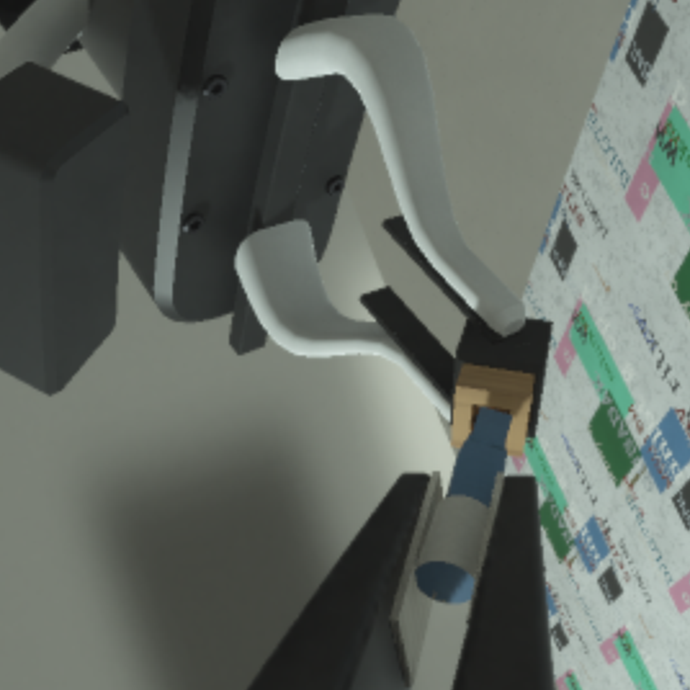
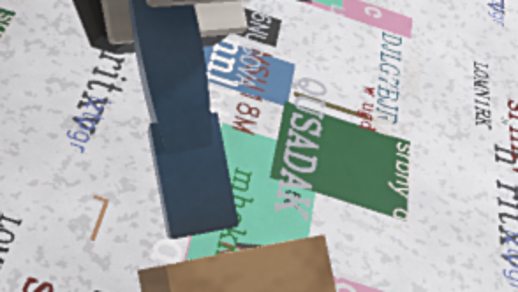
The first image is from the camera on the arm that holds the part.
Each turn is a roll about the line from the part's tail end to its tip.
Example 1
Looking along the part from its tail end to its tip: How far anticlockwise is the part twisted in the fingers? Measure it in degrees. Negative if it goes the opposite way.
-18
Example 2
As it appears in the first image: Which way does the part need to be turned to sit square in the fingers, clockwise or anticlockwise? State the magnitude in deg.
18° anticlockwise
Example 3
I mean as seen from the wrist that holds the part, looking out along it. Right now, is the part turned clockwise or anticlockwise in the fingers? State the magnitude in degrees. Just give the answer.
18° clockwise
